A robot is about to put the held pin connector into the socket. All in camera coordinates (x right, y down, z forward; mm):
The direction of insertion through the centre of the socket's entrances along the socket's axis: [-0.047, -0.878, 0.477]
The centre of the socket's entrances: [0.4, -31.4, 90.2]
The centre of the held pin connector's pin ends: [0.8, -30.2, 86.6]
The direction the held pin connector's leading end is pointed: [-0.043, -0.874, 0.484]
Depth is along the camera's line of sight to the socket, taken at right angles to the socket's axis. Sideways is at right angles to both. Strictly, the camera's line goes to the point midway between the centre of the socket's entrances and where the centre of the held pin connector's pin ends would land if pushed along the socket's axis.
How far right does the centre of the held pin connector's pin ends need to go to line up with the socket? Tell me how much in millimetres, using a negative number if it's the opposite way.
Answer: -0.5
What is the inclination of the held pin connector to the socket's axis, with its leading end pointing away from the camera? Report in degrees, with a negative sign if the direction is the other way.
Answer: 0
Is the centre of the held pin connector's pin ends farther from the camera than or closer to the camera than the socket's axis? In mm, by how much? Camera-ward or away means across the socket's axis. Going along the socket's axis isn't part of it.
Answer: 2.5 mm closer
